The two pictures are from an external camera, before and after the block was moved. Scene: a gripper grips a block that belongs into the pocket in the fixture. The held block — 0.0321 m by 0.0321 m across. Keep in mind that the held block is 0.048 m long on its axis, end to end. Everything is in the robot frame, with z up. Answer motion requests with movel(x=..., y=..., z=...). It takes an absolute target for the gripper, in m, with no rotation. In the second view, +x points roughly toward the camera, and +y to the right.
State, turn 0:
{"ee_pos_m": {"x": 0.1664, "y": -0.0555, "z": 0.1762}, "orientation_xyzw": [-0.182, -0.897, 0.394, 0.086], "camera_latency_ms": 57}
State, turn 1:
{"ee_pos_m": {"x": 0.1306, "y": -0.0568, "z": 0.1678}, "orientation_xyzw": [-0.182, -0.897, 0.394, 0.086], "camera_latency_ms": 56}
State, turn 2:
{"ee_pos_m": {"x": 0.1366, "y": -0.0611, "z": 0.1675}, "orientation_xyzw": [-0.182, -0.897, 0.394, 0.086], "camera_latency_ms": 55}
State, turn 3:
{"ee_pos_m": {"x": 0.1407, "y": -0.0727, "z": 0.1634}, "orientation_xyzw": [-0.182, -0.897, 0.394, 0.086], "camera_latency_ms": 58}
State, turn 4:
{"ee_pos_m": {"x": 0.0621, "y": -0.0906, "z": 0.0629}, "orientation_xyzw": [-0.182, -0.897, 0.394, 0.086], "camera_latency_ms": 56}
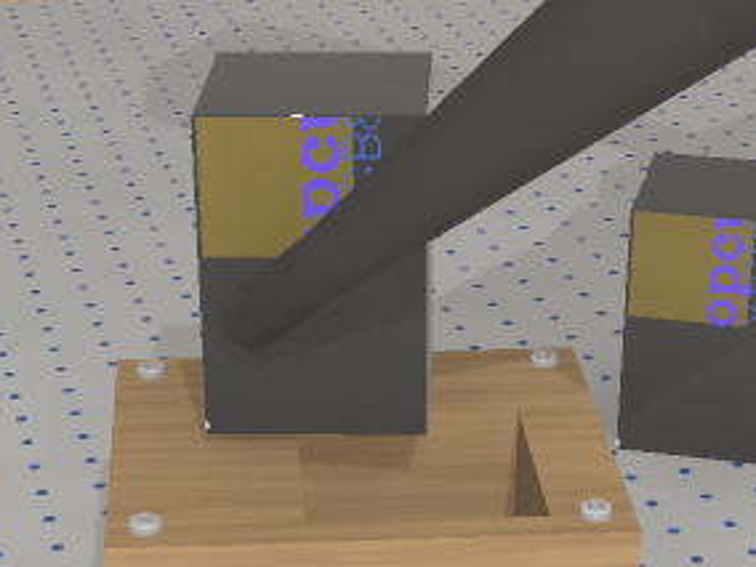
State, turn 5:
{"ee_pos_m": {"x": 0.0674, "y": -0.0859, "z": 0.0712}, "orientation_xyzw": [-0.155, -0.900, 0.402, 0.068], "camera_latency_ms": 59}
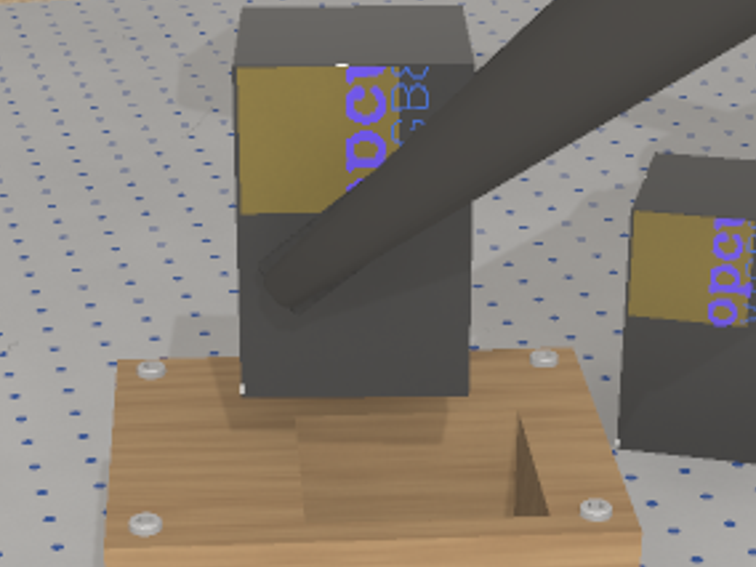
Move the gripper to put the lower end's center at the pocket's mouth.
movel(x=0.0817, y=-0.0769, z=0.0602)
